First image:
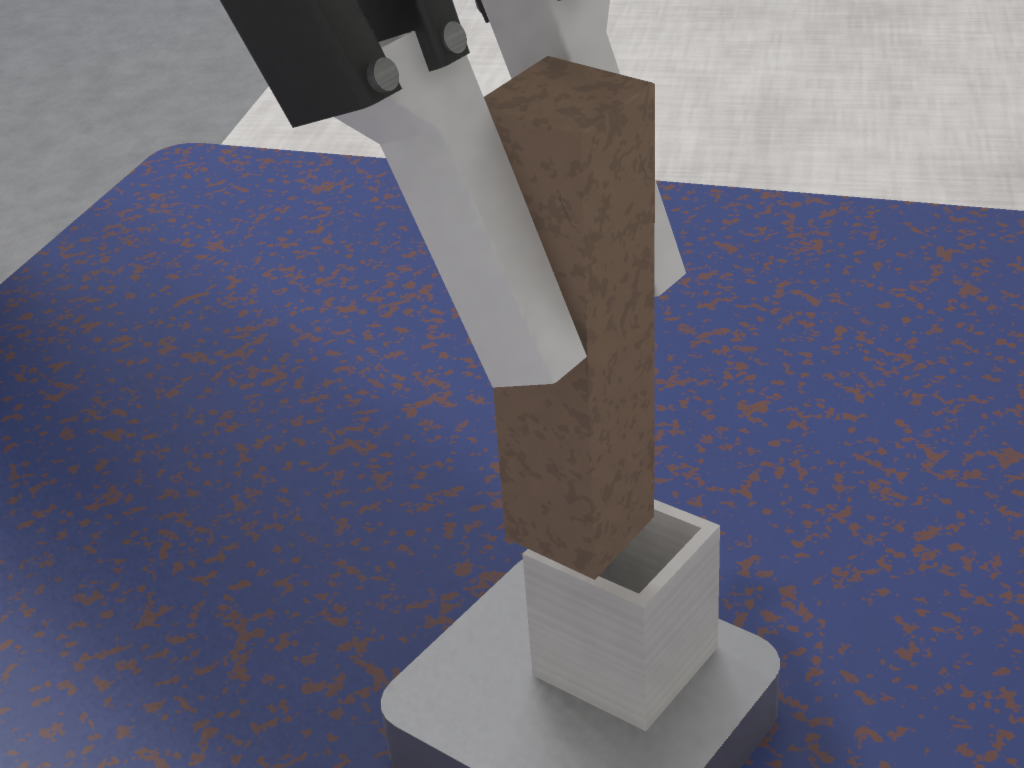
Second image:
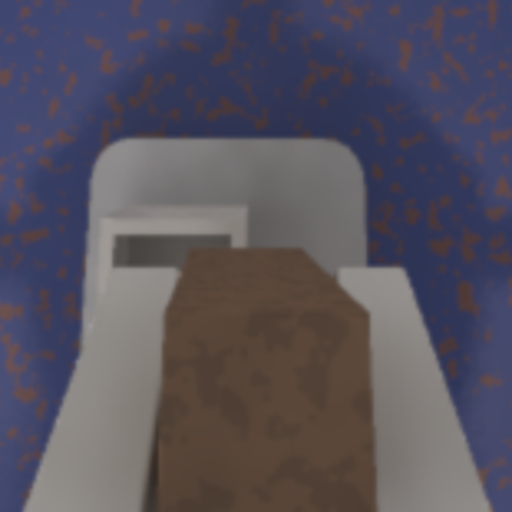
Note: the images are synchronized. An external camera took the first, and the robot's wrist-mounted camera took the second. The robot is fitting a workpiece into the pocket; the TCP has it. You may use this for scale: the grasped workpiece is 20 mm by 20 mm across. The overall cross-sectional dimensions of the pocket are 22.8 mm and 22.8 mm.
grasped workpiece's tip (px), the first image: (580, 528)
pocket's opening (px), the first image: (621, 539)
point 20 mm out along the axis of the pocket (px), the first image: (619, 459)
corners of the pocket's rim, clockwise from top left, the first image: (541, 551), (606, 489), (701, 528), (639, 593)
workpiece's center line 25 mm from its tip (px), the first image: (575, 423)
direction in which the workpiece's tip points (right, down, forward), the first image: [0.06, 0.80, 0.60]
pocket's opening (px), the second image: (170, 302)
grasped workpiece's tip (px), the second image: (245, 311)
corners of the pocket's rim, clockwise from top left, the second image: (113, 234), (231, 234), (229, 373), (106, 372)
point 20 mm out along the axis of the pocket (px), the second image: (160, 321)
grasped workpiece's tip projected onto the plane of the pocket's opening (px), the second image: (246, 299)
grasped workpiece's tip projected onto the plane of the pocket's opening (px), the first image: (582, 581)

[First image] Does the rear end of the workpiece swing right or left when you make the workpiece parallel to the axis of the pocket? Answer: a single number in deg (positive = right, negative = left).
-1

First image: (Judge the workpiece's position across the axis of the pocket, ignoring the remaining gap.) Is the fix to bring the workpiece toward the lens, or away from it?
Away from the lens, 12.0 mm.

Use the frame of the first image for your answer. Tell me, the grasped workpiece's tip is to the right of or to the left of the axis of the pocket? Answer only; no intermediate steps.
left

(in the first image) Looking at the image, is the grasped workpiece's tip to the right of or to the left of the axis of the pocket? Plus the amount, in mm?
left, 7.9 mm

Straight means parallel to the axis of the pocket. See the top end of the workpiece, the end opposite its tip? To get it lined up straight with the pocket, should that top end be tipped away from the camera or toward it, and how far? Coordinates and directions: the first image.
Away from the camera, 3 degrees.

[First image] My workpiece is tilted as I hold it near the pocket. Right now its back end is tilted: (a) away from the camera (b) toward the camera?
b
